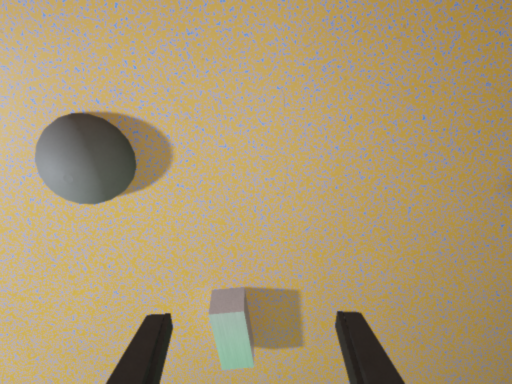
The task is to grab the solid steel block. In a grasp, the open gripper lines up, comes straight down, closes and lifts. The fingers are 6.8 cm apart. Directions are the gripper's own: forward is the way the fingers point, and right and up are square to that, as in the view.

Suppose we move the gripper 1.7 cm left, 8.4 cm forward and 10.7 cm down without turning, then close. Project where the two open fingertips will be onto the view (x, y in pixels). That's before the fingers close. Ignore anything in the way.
(188, 330) and (276, 329)

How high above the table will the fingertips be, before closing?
1.6 cm

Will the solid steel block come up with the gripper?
Yes
